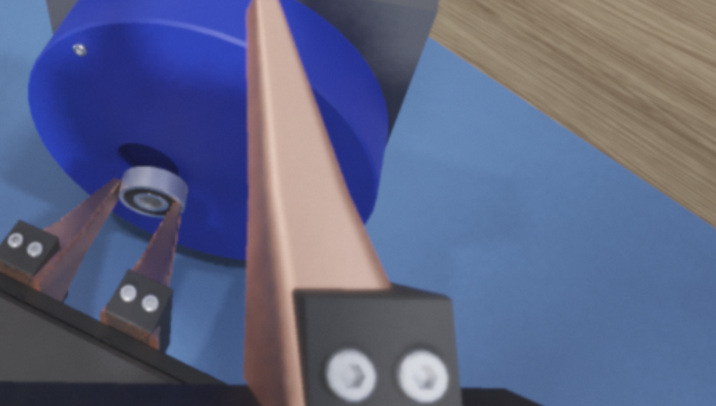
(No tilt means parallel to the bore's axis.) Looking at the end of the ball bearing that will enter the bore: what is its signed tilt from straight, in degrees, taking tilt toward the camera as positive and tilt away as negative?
4.1°

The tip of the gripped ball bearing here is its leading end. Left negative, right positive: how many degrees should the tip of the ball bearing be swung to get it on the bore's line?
9.5°

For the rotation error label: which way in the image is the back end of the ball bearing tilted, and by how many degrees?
Right, 9.5°

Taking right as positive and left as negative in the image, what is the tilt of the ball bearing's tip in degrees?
-9.5°

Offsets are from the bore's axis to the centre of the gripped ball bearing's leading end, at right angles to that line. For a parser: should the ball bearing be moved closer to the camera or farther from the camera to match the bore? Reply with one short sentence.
It should be moved closer to the camera.

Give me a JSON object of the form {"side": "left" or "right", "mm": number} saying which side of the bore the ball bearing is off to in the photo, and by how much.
{"side": "right", "mm": 6.3}

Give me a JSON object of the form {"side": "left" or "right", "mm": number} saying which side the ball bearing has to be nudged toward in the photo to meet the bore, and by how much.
{"side": "left", "mm": 6.3}
